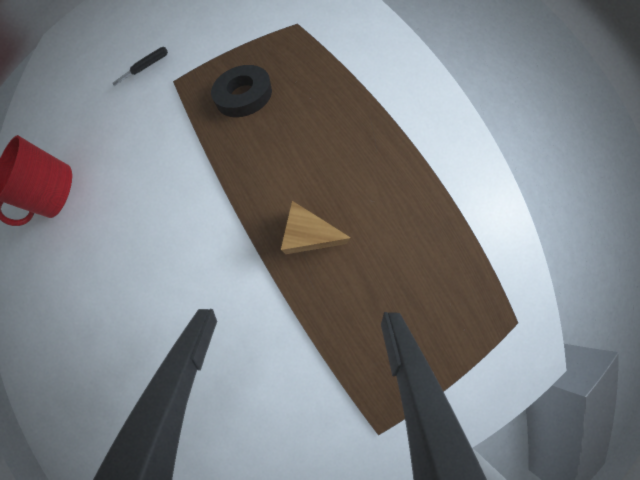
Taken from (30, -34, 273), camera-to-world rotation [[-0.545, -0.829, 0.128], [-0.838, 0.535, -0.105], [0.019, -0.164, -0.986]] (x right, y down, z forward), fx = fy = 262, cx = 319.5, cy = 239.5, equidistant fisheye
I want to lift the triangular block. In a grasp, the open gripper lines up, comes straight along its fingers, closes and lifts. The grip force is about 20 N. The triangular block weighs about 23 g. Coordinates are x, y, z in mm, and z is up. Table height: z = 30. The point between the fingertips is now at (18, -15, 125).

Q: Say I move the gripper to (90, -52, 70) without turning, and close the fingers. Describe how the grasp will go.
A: The fingers miss it, and close on air.

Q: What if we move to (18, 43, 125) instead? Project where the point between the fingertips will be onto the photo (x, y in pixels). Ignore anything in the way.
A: (217, 366)

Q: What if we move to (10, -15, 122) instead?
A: (305, 330)
